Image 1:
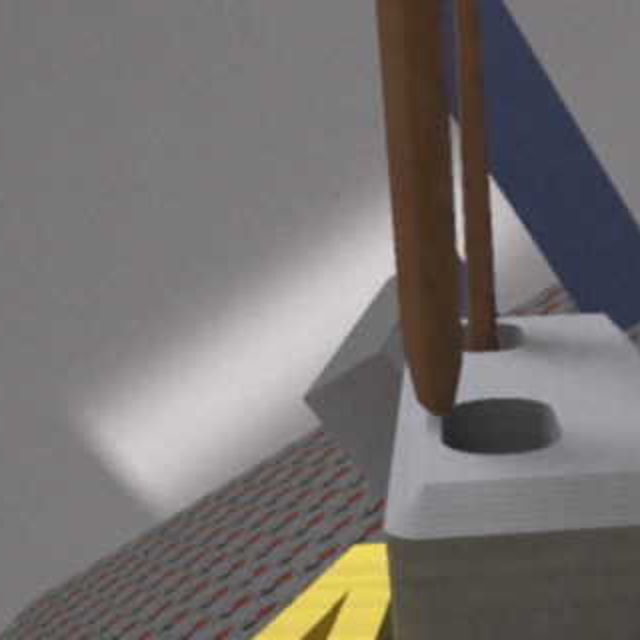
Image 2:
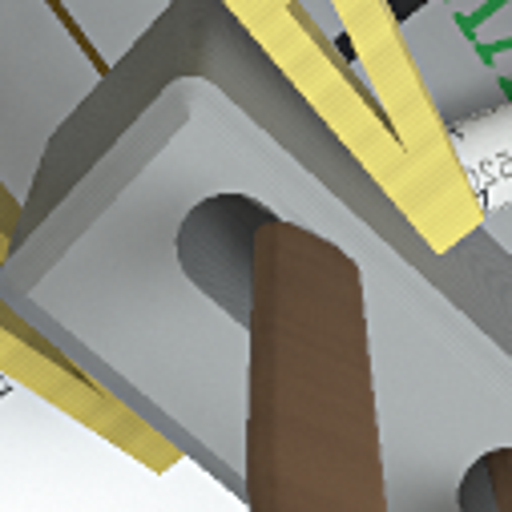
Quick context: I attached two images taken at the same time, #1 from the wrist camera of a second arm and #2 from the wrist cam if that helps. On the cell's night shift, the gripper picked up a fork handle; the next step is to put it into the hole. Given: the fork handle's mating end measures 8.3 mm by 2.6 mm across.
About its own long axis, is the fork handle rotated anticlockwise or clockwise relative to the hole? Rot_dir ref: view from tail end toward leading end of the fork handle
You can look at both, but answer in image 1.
anticlockwise

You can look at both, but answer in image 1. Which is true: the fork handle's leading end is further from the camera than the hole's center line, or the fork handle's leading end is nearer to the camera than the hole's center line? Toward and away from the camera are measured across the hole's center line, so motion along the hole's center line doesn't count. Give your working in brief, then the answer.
Image 1: leading end at (434, 406), hole at (499, 423)
Image 2: leading end at (306, 241), hole at (259, 271)
Let g be the gap along the axis, d the offset away from image 1's camera, and s the offset to the right in image 1
s ≈ -4.4 mm
In image 1 it looks 1.4 mm out along the axis: 0.96 g + 0.29 d + 0.01 s = 1.4
In image 2 it looks 3.5 mm across the axis (right is positive): 0.74 d - 0.68 s = 3.5
Solving: g = 1.3 mm, d = 0.7 mm
=> further

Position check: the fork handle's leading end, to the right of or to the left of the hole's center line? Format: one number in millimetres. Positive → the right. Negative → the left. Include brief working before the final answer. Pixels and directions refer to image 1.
Leading end at (434, 406), hole at (499, 423)
Gap along the axis ≈ 1.3 mm
Pushed straight in, it lands at (436, 424)
Its miss has a component of 63.3 px to the left
Scale that way ≈ 14.29 px/mm
Offset = 63.3 / 14.29 = 4.4 mm
=> -4.4

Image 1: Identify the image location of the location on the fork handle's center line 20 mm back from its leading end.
(415, 102)

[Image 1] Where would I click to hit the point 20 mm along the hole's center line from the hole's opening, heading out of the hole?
(485, 123)

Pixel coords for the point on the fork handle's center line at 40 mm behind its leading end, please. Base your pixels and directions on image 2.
(315, 452)

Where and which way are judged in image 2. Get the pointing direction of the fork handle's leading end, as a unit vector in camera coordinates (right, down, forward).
[-0.03, -0.43, 0.90]

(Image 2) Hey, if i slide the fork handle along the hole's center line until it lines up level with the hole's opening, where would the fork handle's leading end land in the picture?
(306, 235)

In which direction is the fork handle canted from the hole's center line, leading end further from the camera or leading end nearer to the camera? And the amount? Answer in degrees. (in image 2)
0°
